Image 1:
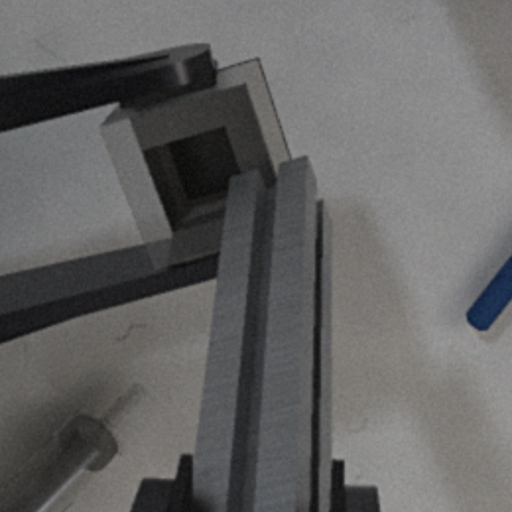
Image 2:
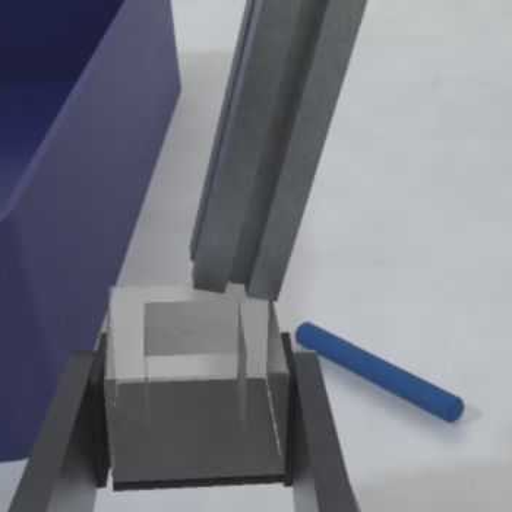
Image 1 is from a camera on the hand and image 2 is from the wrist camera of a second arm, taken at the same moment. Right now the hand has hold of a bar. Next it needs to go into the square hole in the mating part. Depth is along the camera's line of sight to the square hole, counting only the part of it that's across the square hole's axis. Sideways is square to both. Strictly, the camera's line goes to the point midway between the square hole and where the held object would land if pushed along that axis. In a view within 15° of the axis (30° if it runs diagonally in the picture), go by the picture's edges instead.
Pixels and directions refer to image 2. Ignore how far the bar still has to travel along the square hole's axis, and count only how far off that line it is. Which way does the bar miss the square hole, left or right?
right
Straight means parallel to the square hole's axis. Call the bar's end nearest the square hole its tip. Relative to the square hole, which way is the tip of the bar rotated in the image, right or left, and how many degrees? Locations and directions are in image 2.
Left, 12 degrees
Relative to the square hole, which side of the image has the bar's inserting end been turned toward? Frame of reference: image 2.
Left
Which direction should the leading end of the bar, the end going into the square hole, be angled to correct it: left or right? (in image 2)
right
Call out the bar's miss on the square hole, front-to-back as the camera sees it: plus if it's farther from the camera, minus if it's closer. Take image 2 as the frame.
+14.7 mm
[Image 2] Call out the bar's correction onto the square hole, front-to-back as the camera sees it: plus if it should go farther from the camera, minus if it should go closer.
-14.7 mm
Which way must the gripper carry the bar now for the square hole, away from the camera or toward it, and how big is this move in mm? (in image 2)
Toward the camera, 14.7 mm.
